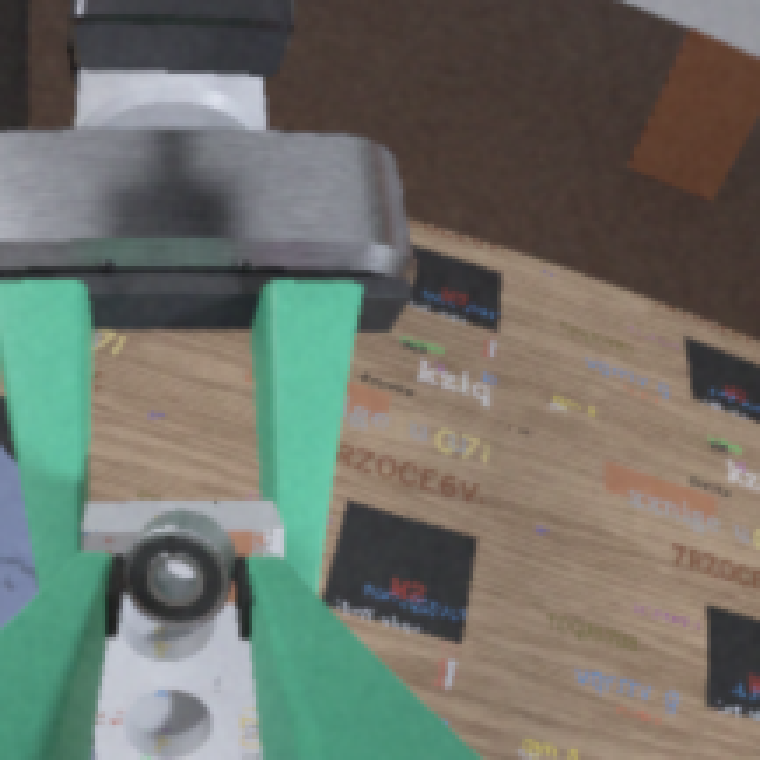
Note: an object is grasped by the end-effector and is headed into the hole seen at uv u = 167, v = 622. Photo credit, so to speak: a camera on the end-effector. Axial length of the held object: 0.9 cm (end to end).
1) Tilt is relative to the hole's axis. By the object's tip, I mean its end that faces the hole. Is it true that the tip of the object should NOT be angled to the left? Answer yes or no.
no
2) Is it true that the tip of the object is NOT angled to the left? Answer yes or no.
yes
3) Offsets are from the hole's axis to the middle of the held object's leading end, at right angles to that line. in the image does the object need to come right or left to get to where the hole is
left
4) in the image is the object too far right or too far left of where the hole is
too far right
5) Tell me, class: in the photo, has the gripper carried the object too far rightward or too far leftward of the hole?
It has carried it too far rightward.
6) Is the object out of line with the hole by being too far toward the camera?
Yes
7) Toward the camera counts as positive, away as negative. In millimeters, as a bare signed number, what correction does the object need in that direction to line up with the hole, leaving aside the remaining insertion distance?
-18.9
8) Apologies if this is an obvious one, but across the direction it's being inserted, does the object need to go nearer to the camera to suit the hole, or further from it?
further
